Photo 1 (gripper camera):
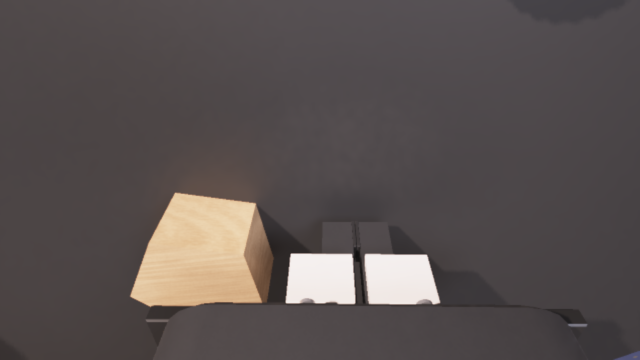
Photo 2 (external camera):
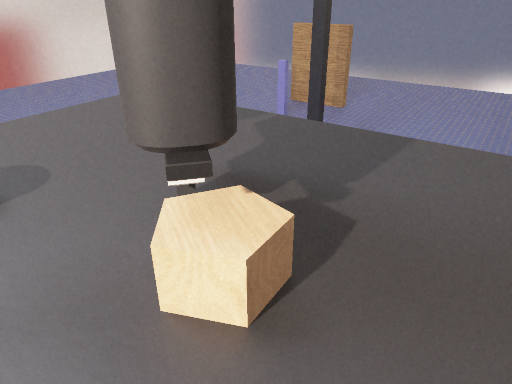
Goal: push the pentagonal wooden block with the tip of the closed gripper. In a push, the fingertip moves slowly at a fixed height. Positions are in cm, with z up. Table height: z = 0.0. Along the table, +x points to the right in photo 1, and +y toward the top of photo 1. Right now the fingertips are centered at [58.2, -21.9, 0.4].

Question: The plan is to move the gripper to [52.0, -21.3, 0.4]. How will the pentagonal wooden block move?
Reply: It slides, and turns counterclockwise by about 50° (seen from above).

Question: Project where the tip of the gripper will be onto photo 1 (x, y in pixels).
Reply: [204, 216]

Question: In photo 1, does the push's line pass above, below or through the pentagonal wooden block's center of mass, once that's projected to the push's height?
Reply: Above it
